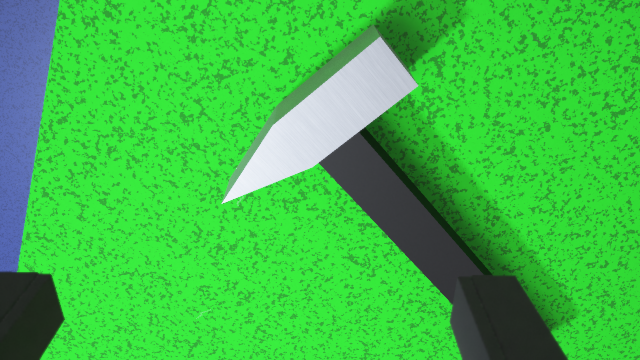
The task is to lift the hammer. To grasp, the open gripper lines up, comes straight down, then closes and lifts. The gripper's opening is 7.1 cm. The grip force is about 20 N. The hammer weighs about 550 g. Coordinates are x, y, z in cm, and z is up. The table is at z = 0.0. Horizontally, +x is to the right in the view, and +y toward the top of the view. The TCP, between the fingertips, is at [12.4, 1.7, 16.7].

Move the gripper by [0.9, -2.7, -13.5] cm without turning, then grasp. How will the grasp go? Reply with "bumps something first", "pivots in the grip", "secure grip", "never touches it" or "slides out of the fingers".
never touches it

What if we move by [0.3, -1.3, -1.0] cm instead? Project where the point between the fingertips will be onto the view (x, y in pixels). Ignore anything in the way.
[281, 313]

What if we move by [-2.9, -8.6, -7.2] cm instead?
[213, 344]

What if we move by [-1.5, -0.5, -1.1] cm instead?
[192, 279]

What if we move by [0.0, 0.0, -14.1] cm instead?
[291, 77]

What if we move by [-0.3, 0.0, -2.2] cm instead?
[254, 230]
